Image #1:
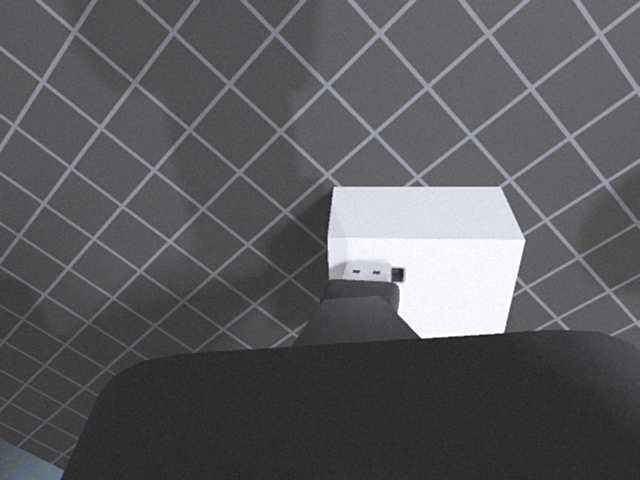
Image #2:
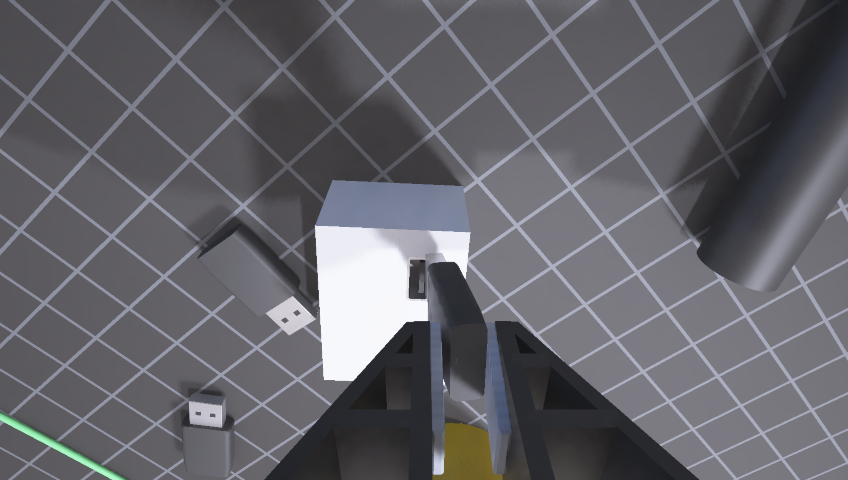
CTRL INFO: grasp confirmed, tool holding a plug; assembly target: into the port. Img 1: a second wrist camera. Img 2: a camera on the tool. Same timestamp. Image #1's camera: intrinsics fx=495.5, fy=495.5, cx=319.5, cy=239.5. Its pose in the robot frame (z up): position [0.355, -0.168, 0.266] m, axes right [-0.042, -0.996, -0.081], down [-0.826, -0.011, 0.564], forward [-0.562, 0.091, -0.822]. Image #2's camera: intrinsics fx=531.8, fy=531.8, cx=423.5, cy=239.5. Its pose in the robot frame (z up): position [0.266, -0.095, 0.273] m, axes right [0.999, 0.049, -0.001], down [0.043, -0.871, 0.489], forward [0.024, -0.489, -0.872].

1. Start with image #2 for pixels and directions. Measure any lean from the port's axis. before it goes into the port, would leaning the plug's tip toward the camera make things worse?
no
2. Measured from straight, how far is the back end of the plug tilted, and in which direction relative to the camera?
7°, toward the camera
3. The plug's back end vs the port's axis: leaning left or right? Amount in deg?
right, 9°
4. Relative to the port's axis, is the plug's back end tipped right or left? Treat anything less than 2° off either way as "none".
right
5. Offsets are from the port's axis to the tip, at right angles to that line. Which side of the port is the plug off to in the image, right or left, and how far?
Right, 4.0 mm
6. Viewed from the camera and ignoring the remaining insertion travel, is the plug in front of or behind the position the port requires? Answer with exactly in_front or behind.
in_front
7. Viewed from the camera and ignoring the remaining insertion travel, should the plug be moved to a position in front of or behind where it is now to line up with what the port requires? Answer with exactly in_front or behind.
behind
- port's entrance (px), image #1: (381, 274)
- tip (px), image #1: (369, 269)
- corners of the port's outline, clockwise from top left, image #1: (359, 267), (404, 268), (403, 281), (359, 281)
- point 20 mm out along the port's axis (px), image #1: (383, 324)
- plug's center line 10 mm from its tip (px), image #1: (364, 287)
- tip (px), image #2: (434, 274)
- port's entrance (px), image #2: (418, 279)
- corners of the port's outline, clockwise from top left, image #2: (409, 259), (429, 259), (426, 299), (408, 298)
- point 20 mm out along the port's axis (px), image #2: (417, 327)
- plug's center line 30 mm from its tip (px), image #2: (458, 337)
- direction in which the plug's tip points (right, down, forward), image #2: [-0.15, -0.37, 0.92]
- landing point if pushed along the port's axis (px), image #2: (433, 269)
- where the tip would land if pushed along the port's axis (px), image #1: (369, 263)
